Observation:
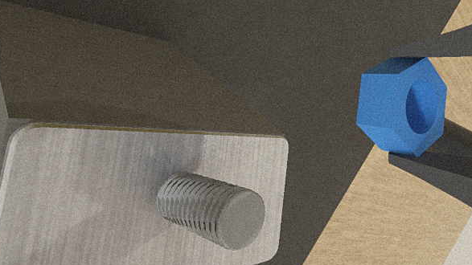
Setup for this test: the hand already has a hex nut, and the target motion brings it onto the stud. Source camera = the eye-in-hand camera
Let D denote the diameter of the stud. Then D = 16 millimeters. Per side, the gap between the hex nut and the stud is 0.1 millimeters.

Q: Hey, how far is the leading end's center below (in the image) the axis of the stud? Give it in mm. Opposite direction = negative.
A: -39.1
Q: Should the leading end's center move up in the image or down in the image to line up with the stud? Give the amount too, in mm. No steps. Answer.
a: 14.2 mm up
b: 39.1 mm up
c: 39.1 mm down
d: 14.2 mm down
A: c
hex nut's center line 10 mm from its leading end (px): (411, 105)
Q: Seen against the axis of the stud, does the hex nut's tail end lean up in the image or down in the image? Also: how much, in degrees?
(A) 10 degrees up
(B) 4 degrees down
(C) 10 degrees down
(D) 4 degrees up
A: B
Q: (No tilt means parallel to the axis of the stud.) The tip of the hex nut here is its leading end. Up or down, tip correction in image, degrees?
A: Down 4°
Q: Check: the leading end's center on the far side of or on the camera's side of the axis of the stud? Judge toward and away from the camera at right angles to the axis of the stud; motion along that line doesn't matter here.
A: far side
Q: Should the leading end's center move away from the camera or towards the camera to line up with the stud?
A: towards
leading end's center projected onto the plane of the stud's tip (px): (335, 101)
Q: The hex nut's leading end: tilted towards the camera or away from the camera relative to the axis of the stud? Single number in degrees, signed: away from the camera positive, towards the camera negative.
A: 8
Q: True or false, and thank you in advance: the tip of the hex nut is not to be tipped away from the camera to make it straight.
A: True
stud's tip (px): (244, 220)
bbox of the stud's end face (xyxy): [221, 192, 264, 249]
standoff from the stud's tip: 20.3 mm
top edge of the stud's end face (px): (249, 192)
